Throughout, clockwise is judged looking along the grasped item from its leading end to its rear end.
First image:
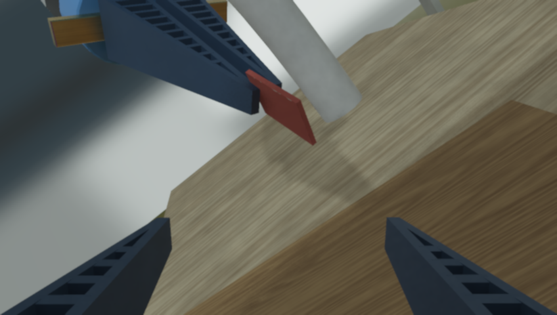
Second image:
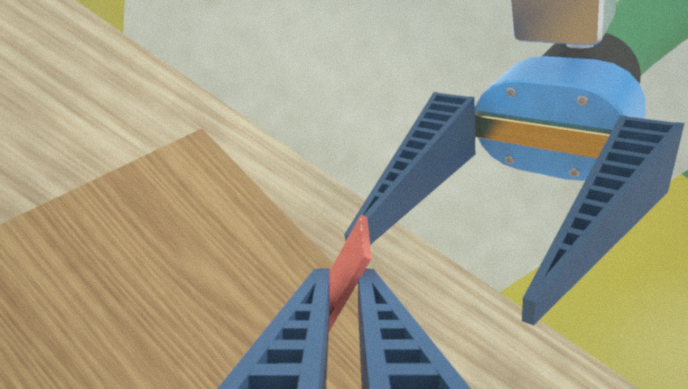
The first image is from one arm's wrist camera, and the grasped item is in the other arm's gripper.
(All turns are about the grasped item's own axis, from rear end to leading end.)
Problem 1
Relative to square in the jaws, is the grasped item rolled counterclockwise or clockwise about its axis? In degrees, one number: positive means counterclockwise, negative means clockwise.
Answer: 27
